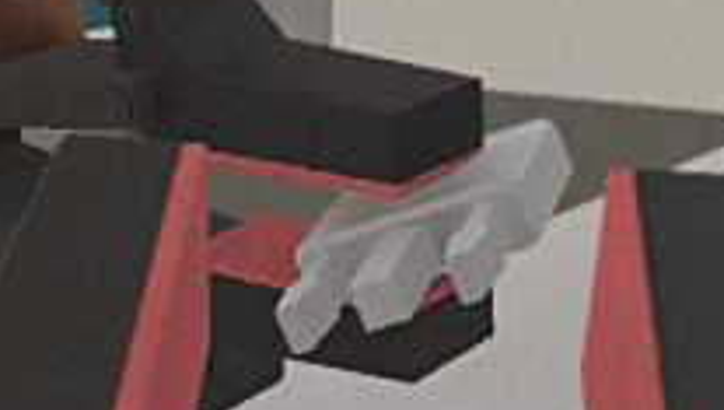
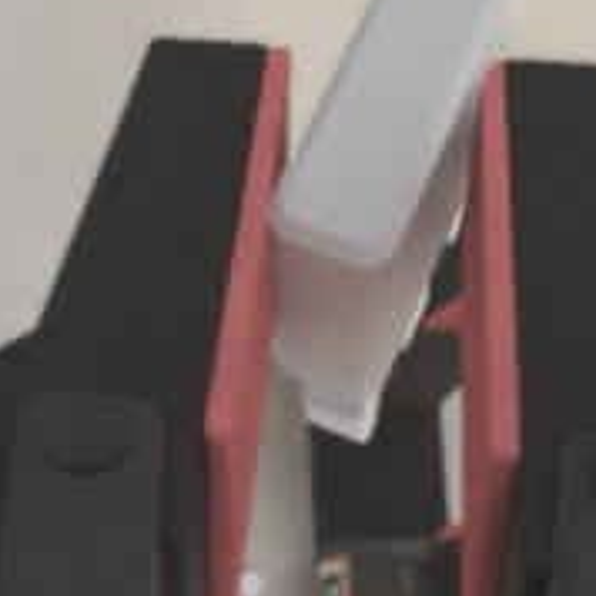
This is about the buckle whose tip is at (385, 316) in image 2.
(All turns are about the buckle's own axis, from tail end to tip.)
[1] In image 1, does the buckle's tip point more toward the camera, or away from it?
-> toward
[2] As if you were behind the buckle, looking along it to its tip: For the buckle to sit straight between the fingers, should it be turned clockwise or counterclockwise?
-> counterclockwise
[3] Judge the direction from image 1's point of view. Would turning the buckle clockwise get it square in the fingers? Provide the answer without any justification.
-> yes
